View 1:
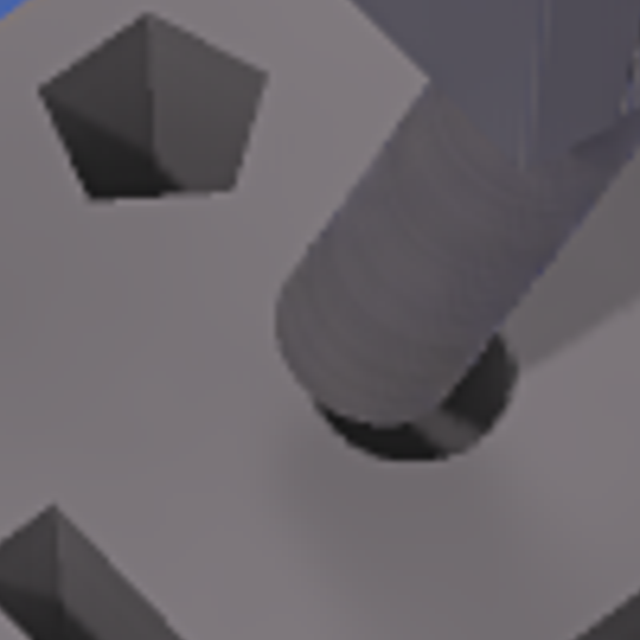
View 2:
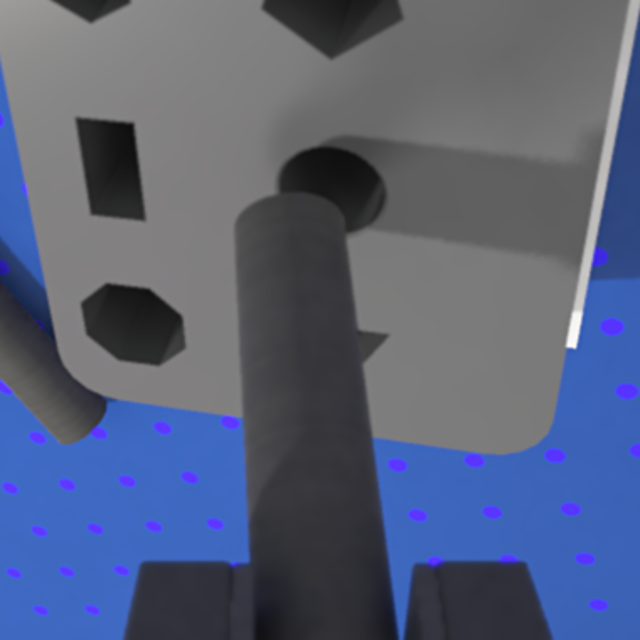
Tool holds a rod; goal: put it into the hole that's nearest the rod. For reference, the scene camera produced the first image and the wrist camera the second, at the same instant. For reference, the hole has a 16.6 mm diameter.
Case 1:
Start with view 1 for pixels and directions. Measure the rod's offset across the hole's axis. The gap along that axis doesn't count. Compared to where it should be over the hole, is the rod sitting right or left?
left
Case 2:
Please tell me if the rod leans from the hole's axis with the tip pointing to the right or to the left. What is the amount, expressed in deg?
Left, 21 degrees
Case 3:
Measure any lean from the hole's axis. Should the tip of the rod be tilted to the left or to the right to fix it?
The tip should be tilted to the right.
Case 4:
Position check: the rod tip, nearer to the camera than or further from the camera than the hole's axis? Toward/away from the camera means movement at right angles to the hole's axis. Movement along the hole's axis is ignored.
Nearer
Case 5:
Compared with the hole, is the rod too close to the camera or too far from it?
Too close
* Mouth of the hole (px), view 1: (412, 372)
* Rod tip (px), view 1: (367, 336)
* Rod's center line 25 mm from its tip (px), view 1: (478, 188)
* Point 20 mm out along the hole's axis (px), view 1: (413, 246)
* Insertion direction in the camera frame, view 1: [0.02, 0.50, 0.87]
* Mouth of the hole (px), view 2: (330, 193)
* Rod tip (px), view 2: (289, 228)
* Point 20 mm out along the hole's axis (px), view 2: (306, 278)
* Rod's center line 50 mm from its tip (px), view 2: (319, 565)
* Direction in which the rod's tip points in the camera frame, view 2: [-0.06, -0.76, 0.64]
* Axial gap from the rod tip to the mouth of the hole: 10 mm
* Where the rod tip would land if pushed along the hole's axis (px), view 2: (302, 188)
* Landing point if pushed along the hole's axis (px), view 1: (367, 398)
